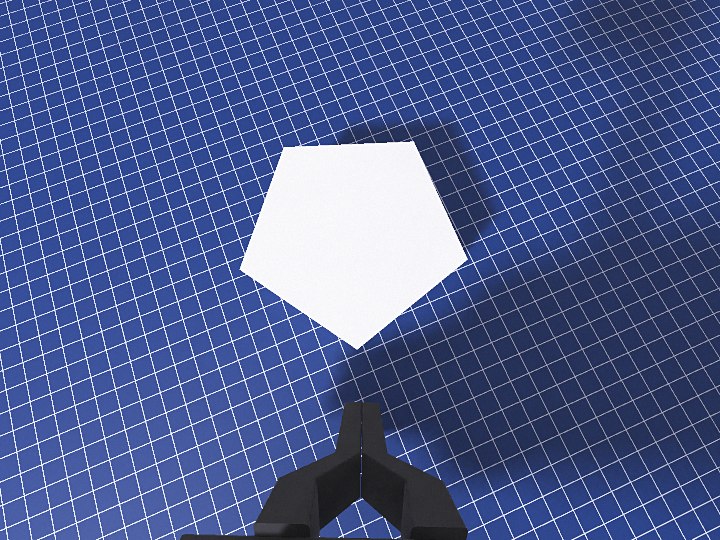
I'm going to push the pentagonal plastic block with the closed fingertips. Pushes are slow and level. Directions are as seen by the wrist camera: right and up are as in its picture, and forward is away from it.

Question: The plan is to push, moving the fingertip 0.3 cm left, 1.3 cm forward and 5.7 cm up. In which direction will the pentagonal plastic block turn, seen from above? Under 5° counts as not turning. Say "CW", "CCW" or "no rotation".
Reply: no rotation

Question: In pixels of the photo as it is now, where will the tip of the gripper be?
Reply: (354, 276)

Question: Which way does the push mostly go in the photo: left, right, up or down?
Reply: up
